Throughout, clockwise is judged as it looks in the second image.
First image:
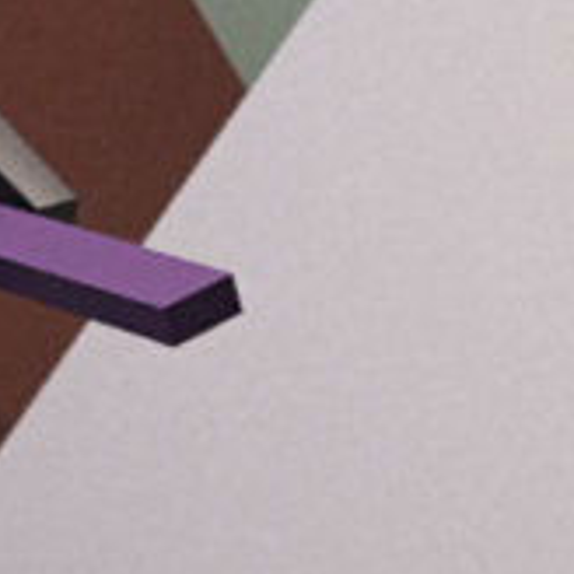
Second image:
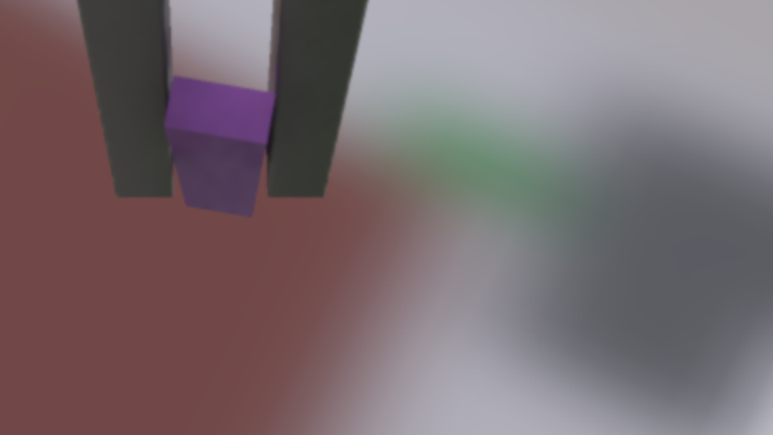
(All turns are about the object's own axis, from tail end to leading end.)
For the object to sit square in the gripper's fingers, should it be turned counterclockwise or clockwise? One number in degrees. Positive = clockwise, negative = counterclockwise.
-10.1
